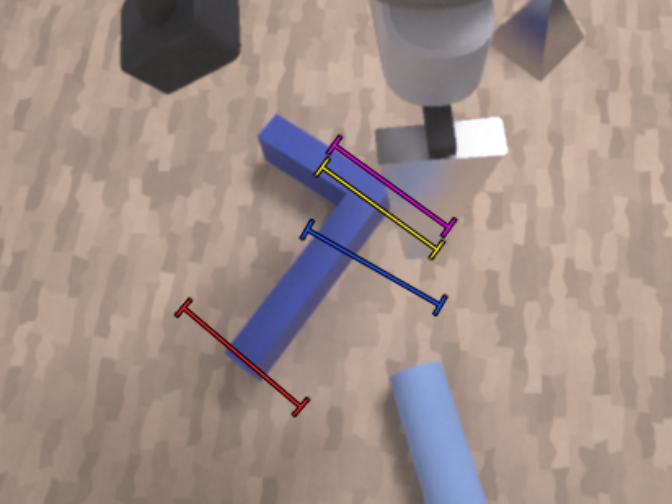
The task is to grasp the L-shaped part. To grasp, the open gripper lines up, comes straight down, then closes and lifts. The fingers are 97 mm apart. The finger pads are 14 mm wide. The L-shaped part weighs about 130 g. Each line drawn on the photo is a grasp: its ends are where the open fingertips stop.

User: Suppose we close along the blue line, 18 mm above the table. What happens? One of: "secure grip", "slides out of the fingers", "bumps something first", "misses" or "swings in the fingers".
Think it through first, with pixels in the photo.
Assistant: Open fingertips: (307, 229) and (440, 305)
Way in: clear.
The fingers overlap it by 16 mm from their tips.
Width at the pads: 20 mm
Once gripped, the pads press on it head-on.
Weight: about 130 g
Center of mass: (314, 235), 16 mm horizontally from the middle of where it's gripped
The pads can hold that.
Answer: secure grip
